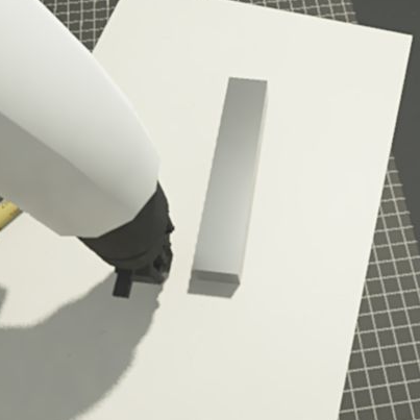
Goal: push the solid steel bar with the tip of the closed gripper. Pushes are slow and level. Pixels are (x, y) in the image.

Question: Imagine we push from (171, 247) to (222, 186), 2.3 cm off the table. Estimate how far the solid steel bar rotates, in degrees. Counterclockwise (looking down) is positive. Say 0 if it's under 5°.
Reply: 12
